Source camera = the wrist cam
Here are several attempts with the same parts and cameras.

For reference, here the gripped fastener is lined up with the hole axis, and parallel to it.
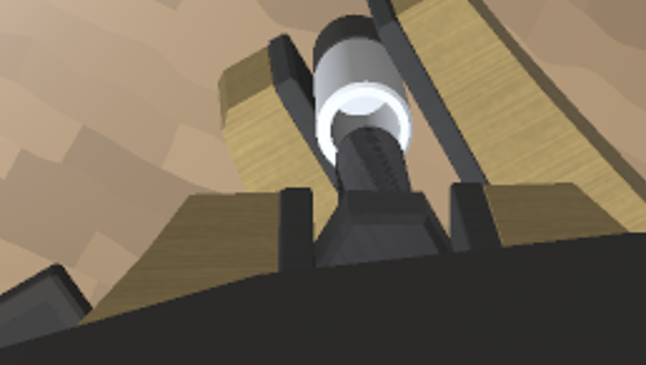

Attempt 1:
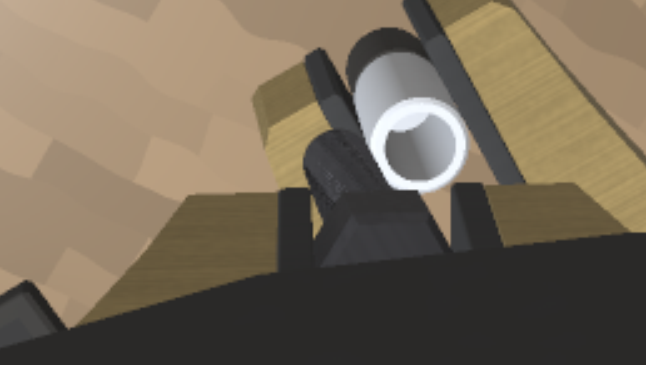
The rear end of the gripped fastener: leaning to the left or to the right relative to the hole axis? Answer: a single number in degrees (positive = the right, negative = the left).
3

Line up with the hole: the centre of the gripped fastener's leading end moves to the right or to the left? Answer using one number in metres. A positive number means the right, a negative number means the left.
0.0072
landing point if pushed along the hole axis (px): x=333, y=148
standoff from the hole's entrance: 0.0038 m

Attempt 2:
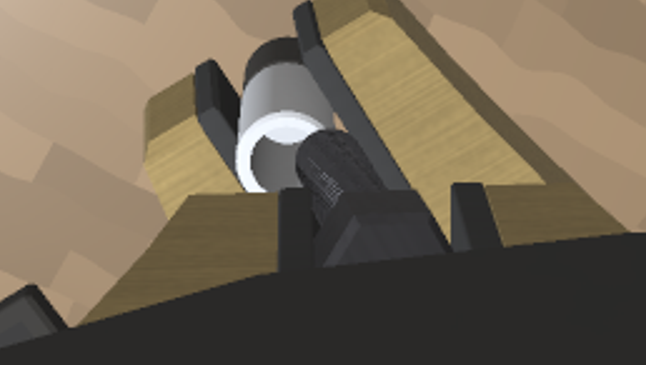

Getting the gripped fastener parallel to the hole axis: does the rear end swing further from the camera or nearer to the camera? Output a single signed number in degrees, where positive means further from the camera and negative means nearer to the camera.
0

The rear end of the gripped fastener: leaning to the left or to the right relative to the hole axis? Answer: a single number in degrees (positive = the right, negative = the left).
8

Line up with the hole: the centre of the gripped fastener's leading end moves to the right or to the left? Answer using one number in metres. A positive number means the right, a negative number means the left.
-0.0035
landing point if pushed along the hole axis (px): x=328, y=158
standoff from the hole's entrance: 0.0005 m

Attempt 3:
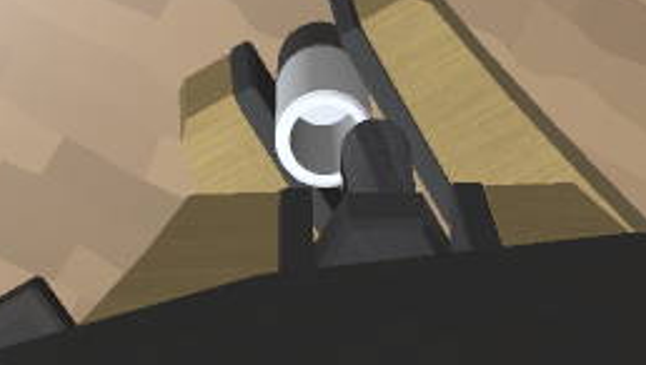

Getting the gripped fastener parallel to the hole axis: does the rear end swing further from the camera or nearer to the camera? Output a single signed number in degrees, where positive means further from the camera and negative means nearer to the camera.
-2

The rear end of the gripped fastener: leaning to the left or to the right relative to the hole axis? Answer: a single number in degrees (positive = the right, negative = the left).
-2

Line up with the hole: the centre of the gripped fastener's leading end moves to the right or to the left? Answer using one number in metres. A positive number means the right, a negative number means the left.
-0.0041
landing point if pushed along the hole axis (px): x=373, y=138
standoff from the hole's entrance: 0.0035 m

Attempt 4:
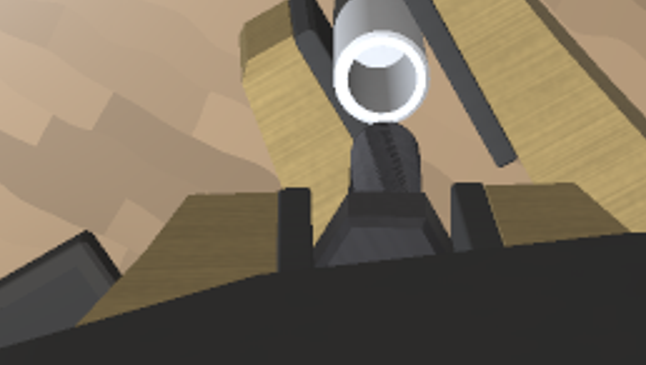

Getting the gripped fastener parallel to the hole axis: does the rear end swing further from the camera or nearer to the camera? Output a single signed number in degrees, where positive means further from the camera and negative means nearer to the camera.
-1

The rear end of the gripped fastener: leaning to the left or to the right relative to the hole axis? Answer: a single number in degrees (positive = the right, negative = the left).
-2

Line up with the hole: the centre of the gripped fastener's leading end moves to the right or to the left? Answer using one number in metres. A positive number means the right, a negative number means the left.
0.0003
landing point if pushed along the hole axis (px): x=381, y=114
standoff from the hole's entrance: 0.0118 m

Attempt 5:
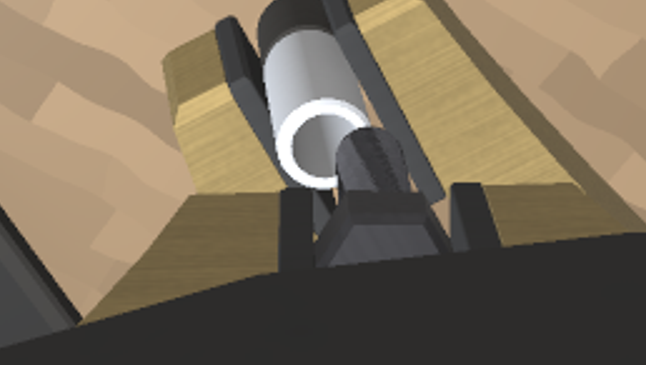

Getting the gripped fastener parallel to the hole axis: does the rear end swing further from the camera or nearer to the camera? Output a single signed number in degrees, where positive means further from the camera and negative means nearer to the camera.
9

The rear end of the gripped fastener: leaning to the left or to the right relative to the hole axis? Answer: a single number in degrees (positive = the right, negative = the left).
-3

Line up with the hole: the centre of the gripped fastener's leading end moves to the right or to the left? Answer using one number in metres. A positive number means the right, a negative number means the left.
-0.0033
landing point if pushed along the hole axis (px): x=359, y=125
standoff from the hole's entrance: 0.0070 m

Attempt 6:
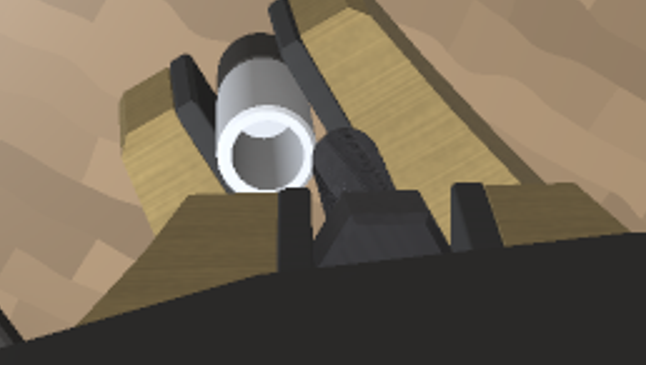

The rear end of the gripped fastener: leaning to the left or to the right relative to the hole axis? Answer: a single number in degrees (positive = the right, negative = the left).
2

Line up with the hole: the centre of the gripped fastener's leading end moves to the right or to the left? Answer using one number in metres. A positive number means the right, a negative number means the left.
-0.0064
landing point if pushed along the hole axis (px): x=343, y=151
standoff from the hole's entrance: 0.0024 m

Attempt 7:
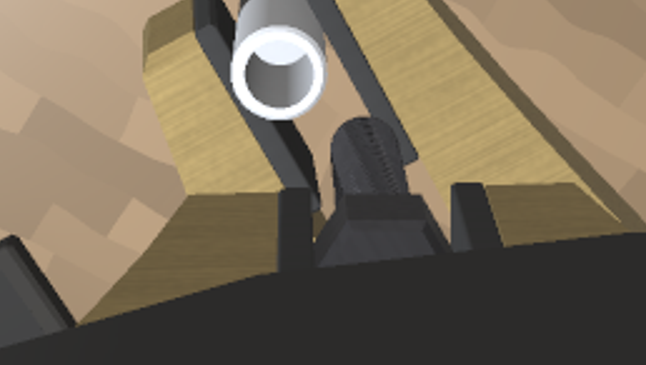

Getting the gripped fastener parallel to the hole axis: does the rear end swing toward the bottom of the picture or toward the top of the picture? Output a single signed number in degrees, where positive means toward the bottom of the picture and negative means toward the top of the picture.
-3

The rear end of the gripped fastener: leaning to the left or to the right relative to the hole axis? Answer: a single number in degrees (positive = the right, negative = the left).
1

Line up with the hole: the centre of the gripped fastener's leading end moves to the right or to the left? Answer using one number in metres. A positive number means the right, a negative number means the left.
-0.0072
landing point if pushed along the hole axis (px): x=359, y=110

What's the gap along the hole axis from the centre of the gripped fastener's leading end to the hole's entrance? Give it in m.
Unclear when looking along the axis: about 0.0020 to 0.0180 m. A look from the side would settle it.
